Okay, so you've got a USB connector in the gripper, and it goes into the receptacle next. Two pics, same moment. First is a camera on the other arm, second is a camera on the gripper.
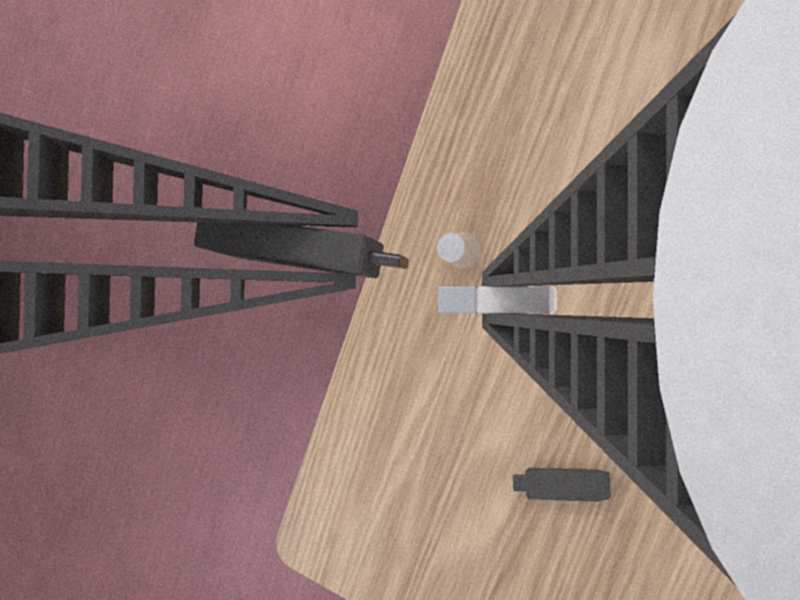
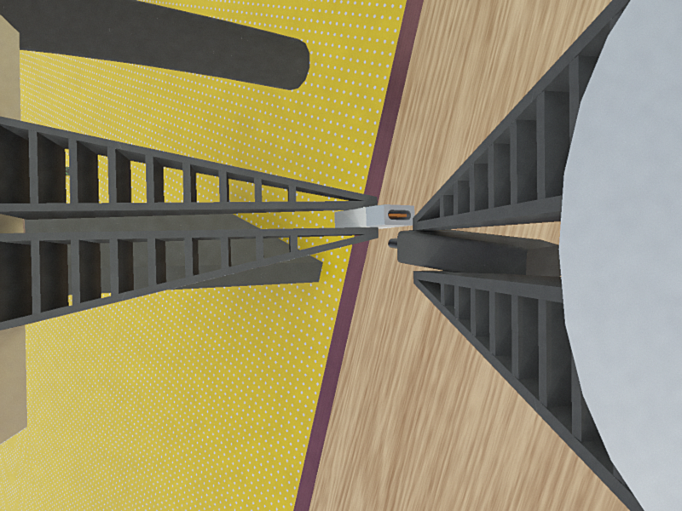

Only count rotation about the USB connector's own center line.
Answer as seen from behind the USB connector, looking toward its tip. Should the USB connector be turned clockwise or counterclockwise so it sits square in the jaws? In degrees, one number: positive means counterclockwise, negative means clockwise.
-4
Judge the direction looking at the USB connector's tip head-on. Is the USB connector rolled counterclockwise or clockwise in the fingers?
Clockwise
